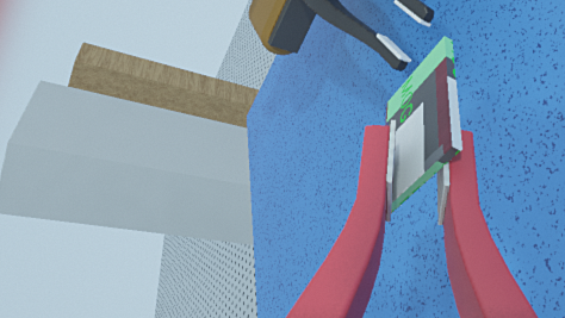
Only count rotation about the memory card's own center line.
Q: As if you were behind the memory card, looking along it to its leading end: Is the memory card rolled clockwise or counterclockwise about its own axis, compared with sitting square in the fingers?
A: Clockwise
